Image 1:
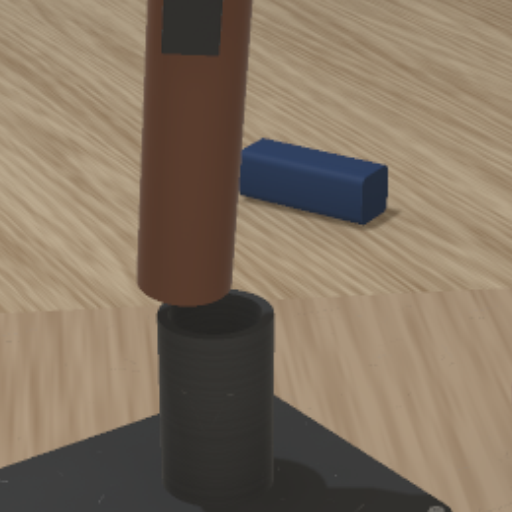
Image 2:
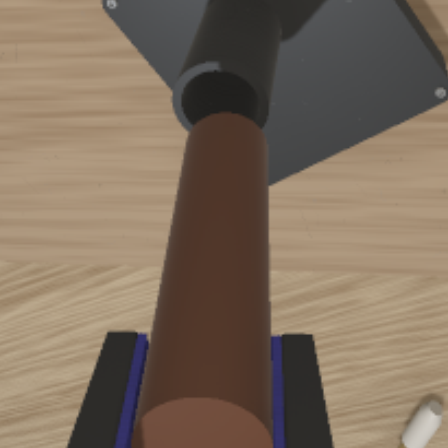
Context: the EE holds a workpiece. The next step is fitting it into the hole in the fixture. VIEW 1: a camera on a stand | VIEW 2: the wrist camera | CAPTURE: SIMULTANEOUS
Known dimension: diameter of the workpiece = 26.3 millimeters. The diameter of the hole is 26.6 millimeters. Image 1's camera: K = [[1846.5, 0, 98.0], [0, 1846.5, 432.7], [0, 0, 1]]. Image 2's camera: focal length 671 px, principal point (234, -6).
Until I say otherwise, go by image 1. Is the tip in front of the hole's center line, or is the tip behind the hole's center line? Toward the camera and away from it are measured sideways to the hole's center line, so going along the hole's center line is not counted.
in front
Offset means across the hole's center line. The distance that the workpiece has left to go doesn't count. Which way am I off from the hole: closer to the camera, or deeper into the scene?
Closer to the camera.
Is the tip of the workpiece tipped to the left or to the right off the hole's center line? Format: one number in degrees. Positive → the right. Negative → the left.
-4
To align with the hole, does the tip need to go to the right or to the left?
right
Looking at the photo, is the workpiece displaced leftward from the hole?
Yes
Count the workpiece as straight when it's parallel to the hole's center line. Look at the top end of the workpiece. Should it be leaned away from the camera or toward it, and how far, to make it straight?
Away from the camera, 6 degrees
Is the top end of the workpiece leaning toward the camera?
Yes
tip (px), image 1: (184, 280)
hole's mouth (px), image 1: (215, 313)
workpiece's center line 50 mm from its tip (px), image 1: (193, 114)
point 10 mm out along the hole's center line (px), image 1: (214, 280)
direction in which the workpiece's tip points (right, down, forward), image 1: [-0.02, 0.81, 0.58]
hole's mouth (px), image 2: (220, 104)
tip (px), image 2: (226, 148)
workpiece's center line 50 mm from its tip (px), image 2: (217, 261)
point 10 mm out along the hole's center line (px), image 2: (215, 122)
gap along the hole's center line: 11.8 mm
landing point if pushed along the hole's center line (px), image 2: (231, 126)
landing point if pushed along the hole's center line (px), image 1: (185, 319)
